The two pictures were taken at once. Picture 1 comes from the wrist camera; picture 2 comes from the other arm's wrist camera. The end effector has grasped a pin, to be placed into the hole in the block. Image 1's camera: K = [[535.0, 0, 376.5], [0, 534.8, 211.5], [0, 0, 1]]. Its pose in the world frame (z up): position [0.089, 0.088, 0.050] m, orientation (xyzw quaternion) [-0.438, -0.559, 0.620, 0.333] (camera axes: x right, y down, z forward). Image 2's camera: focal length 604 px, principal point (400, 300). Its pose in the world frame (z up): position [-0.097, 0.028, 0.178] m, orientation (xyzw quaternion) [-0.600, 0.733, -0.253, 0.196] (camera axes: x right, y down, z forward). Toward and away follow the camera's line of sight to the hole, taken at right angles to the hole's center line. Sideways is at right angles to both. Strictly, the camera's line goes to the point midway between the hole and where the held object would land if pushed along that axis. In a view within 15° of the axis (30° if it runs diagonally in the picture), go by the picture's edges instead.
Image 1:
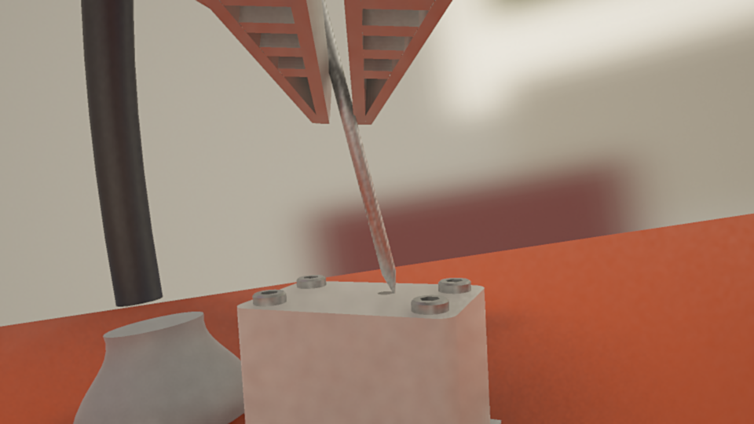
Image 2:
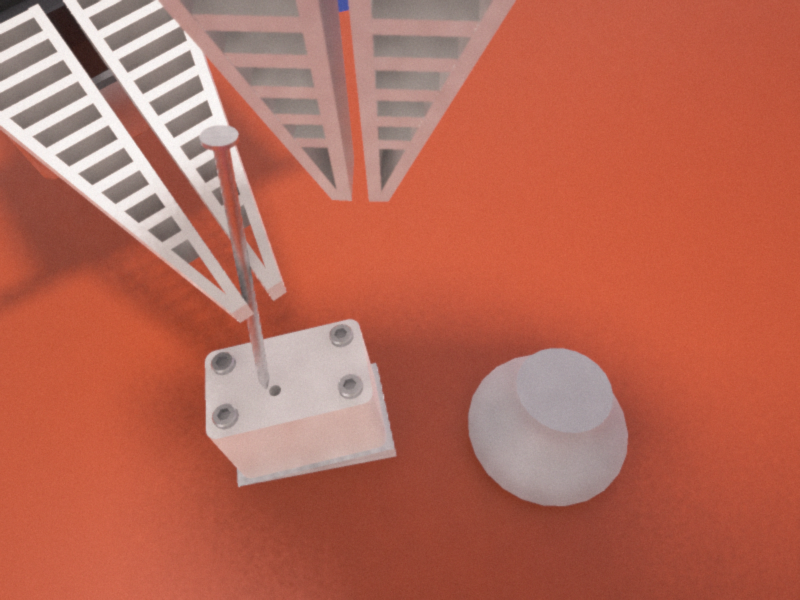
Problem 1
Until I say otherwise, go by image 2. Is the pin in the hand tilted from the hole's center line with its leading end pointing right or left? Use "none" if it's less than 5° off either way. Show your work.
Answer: Leading end at (266, 389)
50 mm back along its center line: (241, 256)
If it were straight, that would be at (196, 276)
The difference has a component of 49.0 px right
At about 4.93 px/mm, that's 49.0 / 4.93 = 9.9 mm
Its back end leans asin(9.9 / 50) = 11° that way, so its leading end points left
Answer: left

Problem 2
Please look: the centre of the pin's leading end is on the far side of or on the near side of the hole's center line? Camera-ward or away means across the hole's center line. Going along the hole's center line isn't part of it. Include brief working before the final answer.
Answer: Image 2: leading end at (266, 389), hole at (275, 390)
Image 1: leading end at (394, 293), hole at (385, 293)
Let g be the gap along the axis, d the offset away from image 2's camera, and s the offset to the right in image 2
s ≈ -1.9 mm
In image 2 it looks 1.5 mm out along the axis: 0.54 g + 0.84 d + 0.01 s = 1.5
In image 1 it looks -0.2 mm out along the axis: 0.98 g - 0.21 d = -0.2
Solving: g = 0.2 mm, d = 1.7 mm
Answer: far side

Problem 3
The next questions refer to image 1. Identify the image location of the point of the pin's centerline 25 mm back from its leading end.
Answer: (363, 175)

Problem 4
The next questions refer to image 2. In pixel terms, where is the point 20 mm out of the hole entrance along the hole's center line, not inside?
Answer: (252, 352)

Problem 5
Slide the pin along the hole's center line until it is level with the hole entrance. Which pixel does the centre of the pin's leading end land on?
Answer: (266, 389)

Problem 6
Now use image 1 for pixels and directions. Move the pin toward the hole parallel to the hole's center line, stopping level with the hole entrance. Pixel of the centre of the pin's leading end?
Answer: (394, 294)
